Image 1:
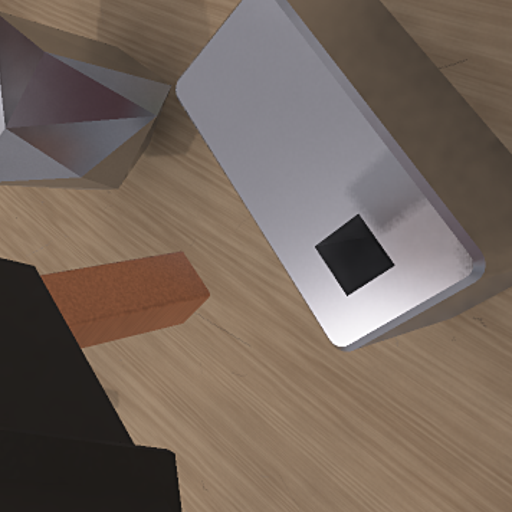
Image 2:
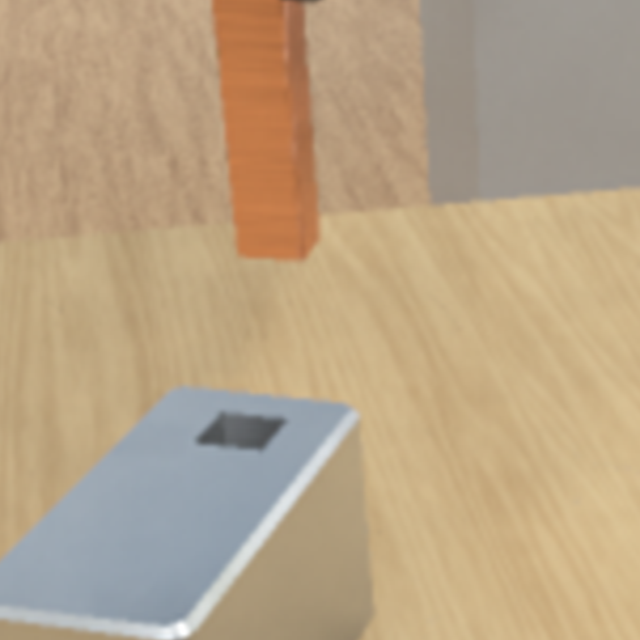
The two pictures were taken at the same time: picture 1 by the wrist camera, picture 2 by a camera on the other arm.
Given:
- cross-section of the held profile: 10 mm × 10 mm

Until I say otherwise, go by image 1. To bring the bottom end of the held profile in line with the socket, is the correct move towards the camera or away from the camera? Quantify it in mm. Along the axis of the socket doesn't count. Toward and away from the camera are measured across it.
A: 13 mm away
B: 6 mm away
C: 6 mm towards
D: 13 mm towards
D

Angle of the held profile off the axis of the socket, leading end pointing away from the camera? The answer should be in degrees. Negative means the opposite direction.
-1

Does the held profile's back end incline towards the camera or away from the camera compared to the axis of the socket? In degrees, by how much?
Away, 1°

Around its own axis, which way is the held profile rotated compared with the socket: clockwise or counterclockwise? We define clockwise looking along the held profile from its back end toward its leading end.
Counterclockwise

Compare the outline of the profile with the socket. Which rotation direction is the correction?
Clockwise
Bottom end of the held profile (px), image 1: (181, 287)
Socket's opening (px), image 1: (352, 255)
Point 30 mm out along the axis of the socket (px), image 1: (249, 276)
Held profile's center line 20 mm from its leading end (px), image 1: (95, 305)
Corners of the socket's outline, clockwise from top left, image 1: (314, 246), (358, 213), (395, 265), (347, 296)
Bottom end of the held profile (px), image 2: (279, 246)
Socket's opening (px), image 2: (241, 431)
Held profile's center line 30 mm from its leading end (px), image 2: (261, 33)
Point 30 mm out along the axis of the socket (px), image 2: (219, 248)
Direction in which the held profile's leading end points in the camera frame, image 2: [-0.02, 0.82, 0.57]
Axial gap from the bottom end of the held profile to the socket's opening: 33 mm
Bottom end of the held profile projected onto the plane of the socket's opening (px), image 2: (300, 452)
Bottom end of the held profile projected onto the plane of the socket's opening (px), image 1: (295, 264)

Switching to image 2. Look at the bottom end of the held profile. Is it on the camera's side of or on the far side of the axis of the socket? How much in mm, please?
Camera's side, 9 mm
